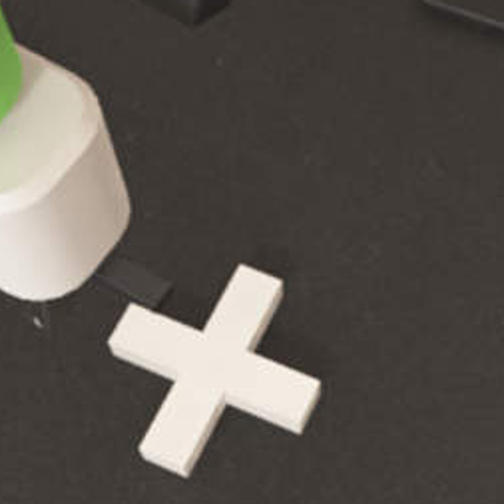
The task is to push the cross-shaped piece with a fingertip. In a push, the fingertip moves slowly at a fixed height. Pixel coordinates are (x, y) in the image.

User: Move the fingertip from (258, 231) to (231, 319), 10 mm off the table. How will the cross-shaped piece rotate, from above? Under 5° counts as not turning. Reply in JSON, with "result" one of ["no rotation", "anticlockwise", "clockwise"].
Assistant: {"result": "no rotation"}

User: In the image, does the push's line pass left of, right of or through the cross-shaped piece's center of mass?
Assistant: Through it

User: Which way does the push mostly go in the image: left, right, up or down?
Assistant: down
